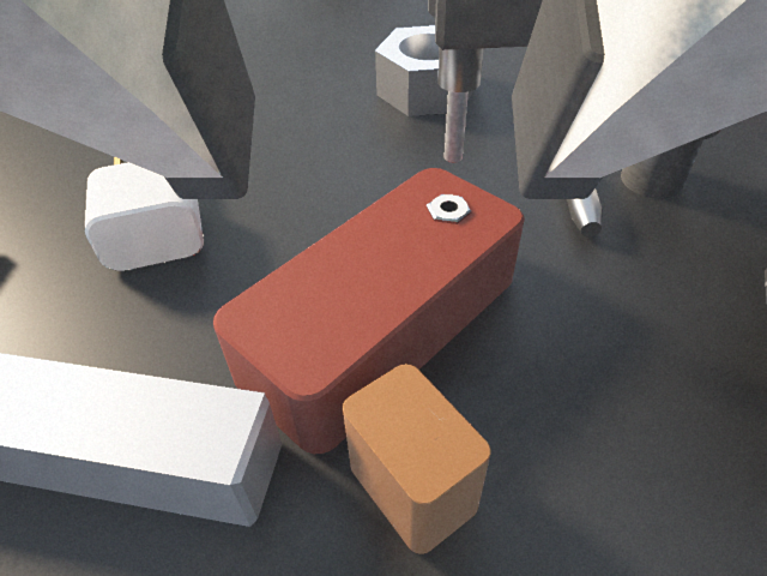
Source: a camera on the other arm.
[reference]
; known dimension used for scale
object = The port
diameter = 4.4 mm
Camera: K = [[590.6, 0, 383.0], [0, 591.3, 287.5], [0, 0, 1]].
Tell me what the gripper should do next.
It's lined up and straight, so guide it straight in.
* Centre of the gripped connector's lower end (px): [453, 159]
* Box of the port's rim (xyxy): [439, 200, 458, 212]
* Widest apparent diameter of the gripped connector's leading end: 13 px
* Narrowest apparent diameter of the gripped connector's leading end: 8 px
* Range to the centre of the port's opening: 14.0 cm
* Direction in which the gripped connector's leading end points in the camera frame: [0.02, 0.68, 0.74]
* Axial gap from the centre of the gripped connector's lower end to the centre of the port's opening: 13.2 mm
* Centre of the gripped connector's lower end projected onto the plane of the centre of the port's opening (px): [449, 206]
